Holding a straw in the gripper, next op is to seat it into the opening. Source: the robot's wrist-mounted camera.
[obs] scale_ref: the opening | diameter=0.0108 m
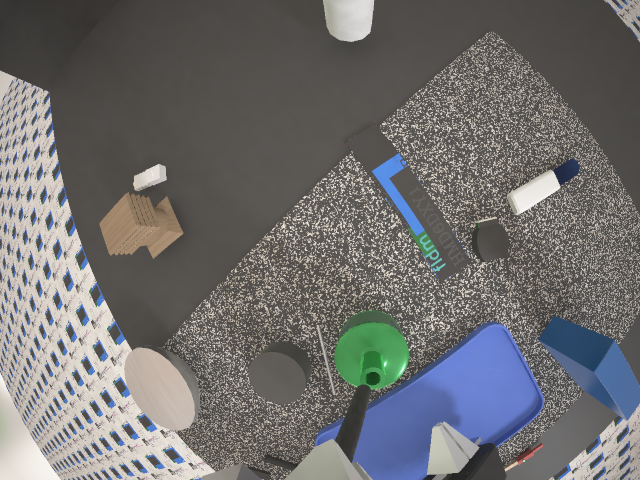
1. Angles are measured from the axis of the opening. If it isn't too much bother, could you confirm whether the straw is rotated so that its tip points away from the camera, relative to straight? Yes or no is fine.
Yes

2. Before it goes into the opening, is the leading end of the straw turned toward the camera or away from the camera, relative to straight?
away

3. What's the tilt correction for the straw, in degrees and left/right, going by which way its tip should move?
5.7° left

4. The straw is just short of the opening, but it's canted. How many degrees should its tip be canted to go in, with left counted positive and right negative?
+5.7°

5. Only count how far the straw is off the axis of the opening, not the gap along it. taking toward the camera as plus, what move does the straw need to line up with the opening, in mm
+3.9 mm

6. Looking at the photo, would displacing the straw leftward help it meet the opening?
No

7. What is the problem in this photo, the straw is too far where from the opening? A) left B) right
A

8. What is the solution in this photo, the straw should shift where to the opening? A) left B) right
B
